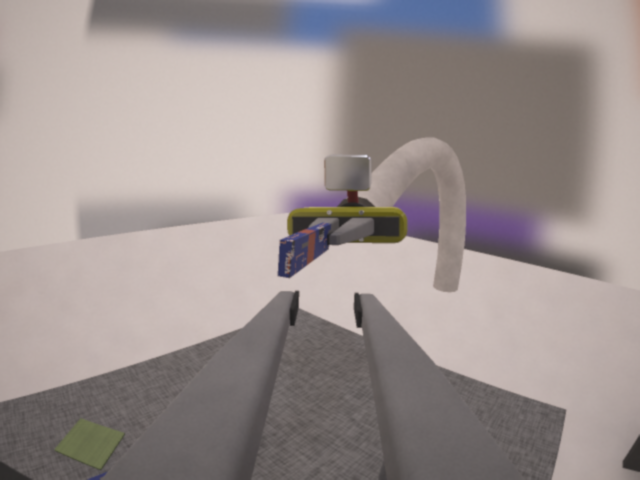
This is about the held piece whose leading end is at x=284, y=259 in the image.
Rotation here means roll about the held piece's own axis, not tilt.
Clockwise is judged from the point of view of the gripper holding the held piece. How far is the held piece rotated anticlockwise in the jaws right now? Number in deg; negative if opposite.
6.0
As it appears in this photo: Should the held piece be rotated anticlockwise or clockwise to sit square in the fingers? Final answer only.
Anticlockwise
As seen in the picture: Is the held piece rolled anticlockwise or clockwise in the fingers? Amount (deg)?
6.0° clockwise
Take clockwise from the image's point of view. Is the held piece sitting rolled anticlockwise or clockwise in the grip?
Clockwise
